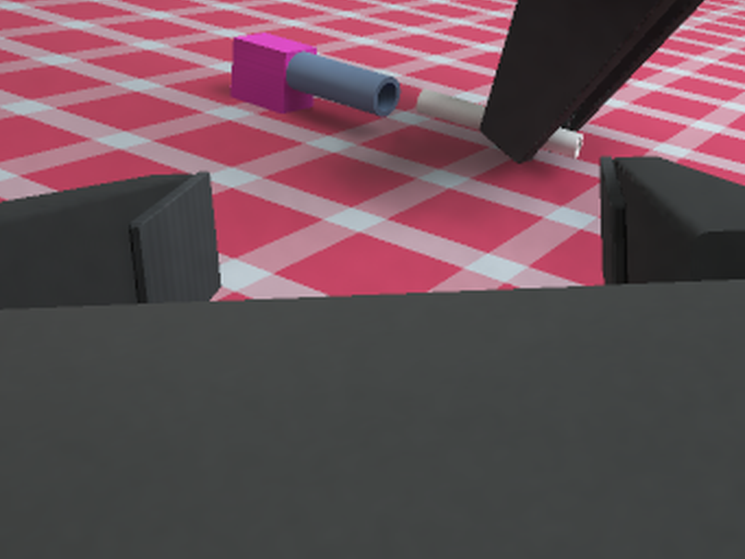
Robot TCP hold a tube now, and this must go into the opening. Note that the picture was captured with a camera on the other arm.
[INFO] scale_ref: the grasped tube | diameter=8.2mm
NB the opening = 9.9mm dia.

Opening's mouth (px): [387, 96]
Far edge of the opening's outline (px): [395, 99]
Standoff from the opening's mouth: 11.7 mm
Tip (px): [421, 100]
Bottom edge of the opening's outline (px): [382, 111]

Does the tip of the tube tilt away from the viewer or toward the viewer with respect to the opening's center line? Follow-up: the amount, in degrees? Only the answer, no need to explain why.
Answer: 16° toward

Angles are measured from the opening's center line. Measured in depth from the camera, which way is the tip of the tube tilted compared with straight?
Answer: Toward the camera
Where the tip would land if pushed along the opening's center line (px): [394, 92]
